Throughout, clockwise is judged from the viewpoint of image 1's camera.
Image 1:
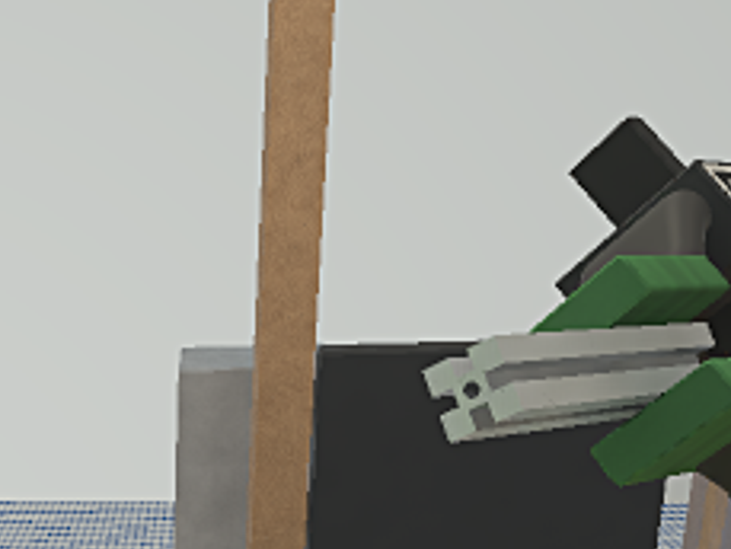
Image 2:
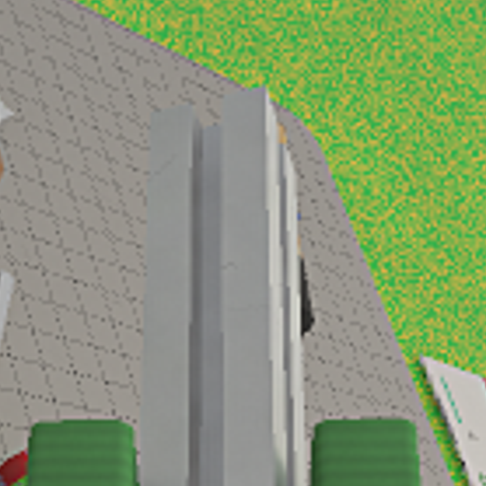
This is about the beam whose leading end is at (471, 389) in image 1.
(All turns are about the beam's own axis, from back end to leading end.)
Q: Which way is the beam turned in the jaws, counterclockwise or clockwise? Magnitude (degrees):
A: Clockwise, 16°

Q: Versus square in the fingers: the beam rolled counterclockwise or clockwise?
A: Clockwise
